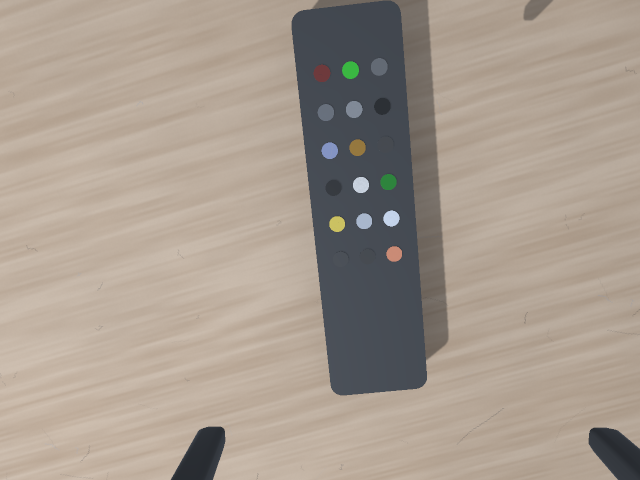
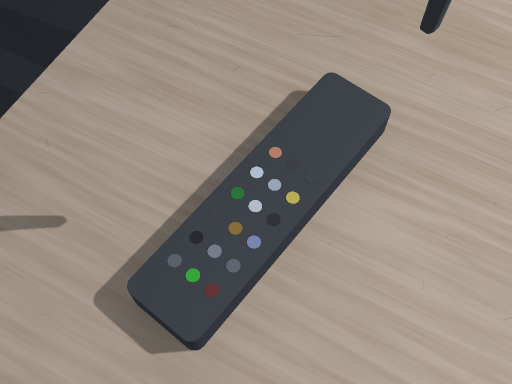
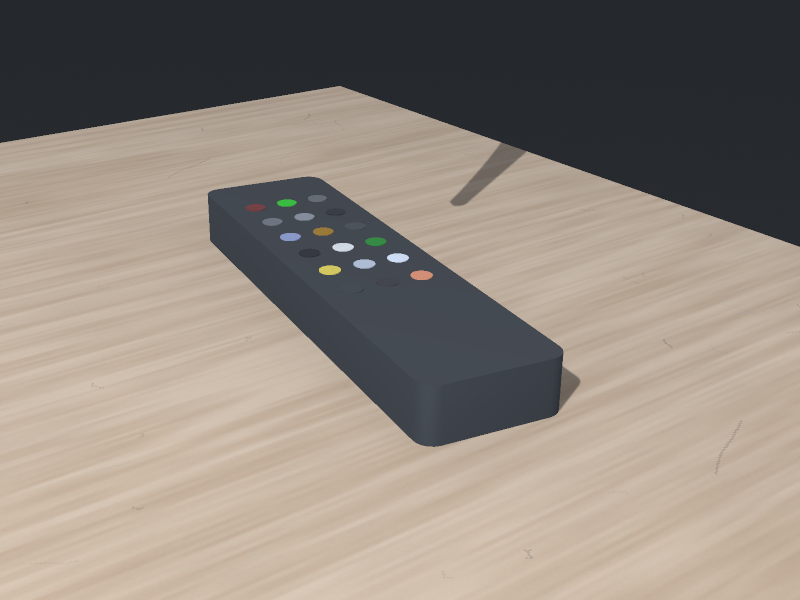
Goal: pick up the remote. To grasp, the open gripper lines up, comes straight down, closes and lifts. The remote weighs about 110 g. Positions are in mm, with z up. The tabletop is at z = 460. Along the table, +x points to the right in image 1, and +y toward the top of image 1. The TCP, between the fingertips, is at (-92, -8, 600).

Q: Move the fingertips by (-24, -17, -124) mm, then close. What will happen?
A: A finger hits the remote on the way in.

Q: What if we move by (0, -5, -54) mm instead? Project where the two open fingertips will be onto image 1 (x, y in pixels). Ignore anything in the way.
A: (262, 351) and (493, 351)

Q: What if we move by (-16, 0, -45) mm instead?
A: (203, 346) and (449, 346)
